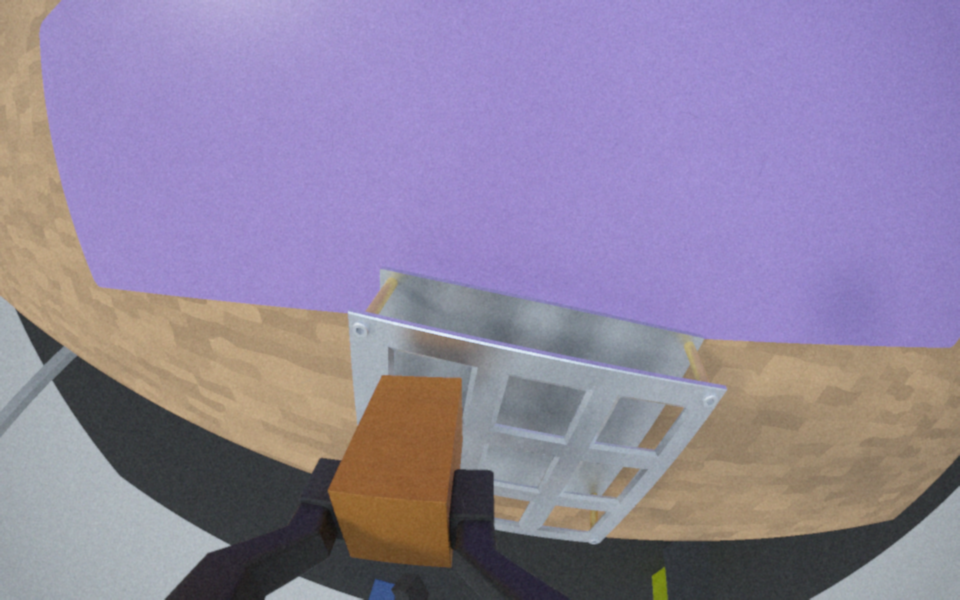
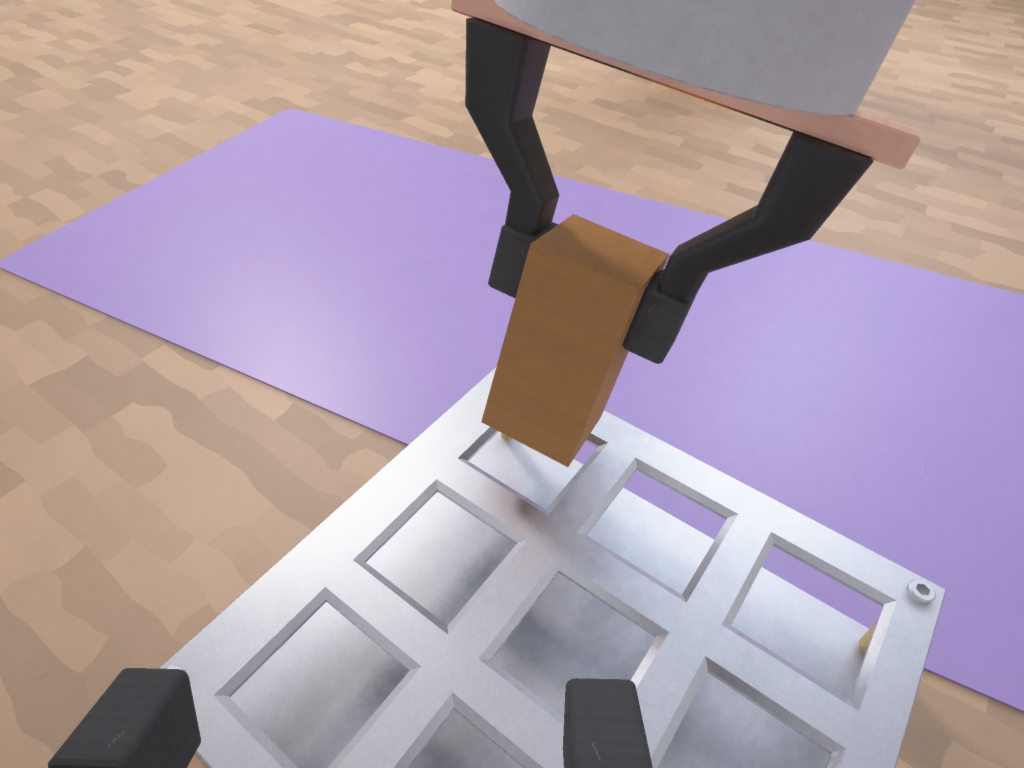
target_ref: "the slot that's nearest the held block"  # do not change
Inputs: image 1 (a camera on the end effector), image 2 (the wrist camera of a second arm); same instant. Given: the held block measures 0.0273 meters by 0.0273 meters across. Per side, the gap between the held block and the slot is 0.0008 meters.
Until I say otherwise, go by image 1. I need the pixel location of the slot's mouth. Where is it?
(429, 388)

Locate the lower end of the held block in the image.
(423, 409)

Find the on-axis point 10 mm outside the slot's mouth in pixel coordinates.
(422, 407)

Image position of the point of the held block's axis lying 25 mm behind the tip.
(411, 455)

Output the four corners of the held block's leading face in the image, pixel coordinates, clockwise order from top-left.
(382, 374), (461, 377), (462, 440), (390, 437)

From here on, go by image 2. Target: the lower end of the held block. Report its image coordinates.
(543, 420)

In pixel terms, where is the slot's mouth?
(533, 450)

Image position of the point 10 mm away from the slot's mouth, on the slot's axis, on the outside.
(535, 428)

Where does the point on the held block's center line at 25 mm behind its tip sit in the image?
(567, 350)

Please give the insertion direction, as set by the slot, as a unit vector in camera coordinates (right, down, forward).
[-0.01, 0.70, 0.71]

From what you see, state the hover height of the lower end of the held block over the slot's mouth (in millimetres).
12.5 mm

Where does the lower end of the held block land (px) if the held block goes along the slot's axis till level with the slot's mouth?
(541, 447)

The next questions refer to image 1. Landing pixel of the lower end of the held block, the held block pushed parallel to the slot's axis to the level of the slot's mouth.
(432, 385)

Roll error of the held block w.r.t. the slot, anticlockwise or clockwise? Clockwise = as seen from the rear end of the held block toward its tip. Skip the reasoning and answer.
Anticlockwise

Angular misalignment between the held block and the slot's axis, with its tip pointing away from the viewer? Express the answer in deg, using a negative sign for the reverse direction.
15

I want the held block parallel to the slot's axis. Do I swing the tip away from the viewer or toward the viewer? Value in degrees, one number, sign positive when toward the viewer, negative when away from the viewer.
15

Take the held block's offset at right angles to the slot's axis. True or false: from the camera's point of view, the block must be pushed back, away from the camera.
True

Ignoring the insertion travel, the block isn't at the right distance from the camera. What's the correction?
Move it farther from the camera.

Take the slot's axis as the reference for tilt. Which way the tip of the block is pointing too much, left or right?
It points too much to the left.

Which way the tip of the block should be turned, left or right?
It should be turned to the right.

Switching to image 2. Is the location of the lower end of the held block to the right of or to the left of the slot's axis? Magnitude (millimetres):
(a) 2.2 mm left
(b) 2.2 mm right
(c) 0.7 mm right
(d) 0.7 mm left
b

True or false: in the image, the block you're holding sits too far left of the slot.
False

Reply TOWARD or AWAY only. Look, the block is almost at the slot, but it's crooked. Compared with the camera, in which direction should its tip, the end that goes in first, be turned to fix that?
AWAY

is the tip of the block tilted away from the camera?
no
